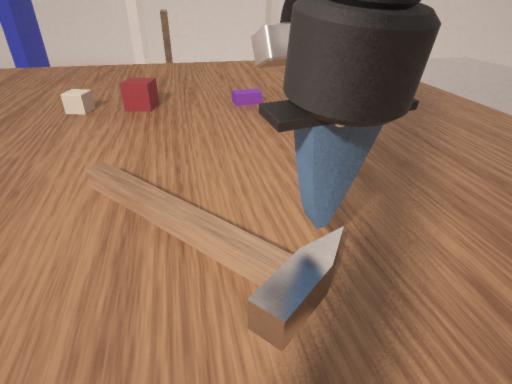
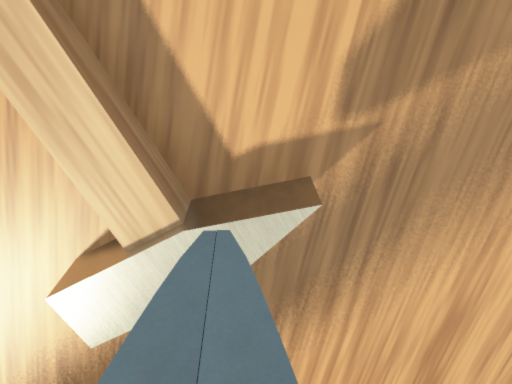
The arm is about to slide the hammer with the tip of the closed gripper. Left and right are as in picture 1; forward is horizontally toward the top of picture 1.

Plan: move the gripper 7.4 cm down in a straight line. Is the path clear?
No
